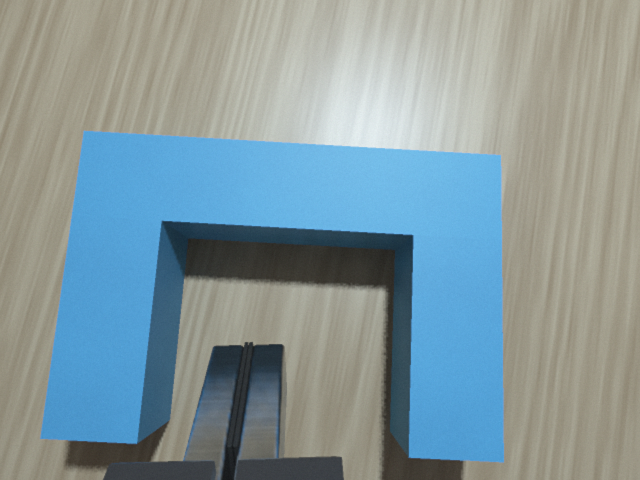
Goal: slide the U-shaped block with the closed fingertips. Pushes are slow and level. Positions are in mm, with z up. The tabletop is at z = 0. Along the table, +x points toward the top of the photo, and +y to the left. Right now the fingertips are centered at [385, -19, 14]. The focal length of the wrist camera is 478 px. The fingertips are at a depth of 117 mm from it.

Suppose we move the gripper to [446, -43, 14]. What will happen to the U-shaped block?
It slides along with almost no turn.
